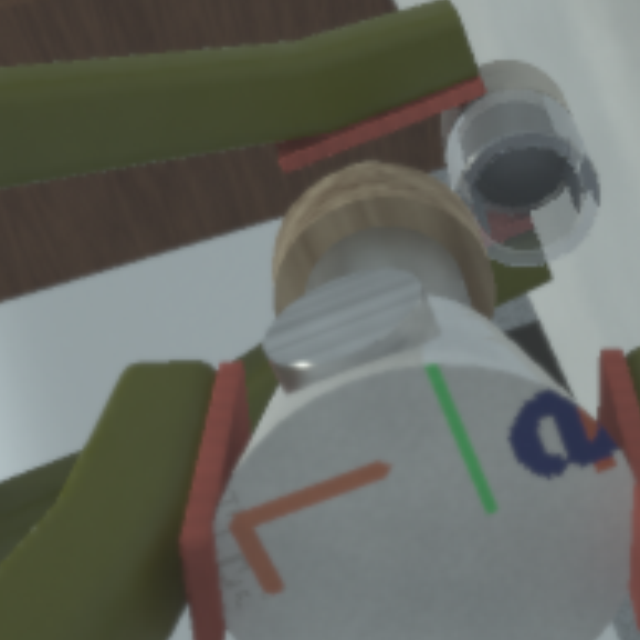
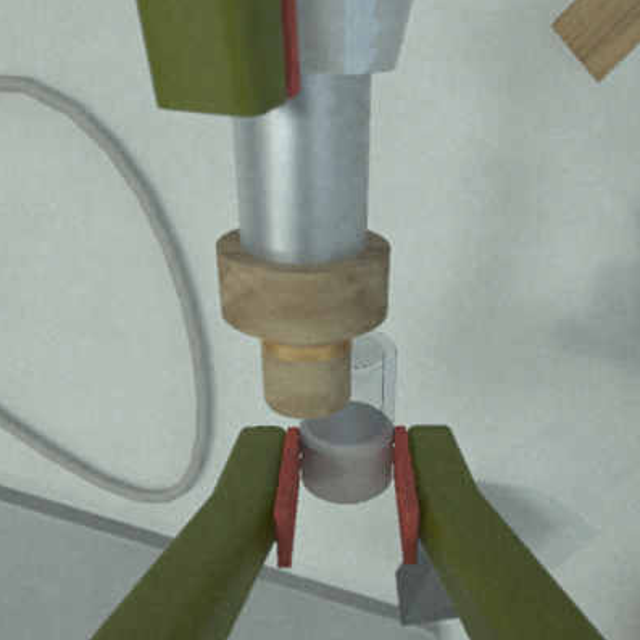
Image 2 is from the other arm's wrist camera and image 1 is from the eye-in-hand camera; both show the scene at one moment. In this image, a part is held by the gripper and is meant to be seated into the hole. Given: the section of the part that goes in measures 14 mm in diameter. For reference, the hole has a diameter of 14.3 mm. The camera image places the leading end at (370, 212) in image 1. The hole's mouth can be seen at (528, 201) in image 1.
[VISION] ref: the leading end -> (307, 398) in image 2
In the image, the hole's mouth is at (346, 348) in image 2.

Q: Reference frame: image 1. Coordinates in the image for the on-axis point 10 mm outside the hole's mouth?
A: (537, 232)
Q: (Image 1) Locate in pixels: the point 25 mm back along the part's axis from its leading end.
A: (385, 298)
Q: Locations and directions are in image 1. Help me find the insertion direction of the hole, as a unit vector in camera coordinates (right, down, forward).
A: [-0.13, -0.48, 0.87]
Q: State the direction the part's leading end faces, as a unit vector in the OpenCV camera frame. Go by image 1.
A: [-0.18, -0.48, 0.86]
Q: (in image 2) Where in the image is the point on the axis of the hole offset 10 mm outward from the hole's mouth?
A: (346, 298)
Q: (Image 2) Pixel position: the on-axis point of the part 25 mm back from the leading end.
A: (304, 247)
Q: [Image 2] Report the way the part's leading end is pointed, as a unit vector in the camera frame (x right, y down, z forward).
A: [-0.05, 0.86, 0.50]
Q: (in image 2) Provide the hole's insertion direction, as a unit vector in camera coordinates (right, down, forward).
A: [-0.04, 0.84, 0.54]
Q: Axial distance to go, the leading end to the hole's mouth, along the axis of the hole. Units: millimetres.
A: 1.2 mm
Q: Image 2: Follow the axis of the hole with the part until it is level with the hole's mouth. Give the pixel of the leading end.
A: (308, 404)
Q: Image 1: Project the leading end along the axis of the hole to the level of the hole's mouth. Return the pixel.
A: (370, 208)
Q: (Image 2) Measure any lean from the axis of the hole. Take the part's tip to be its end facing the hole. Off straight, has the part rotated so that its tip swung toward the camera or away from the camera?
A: Toward the camera
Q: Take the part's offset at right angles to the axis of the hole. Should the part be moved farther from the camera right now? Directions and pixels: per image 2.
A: Yes
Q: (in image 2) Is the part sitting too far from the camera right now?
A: No
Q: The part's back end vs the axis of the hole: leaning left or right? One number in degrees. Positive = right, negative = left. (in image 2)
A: 1
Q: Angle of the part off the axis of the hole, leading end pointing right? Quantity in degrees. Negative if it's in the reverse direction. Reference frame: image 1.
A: -3
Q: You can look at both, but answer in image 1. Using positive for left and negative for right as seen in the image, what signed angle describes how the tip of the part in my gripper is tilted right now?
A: 3°
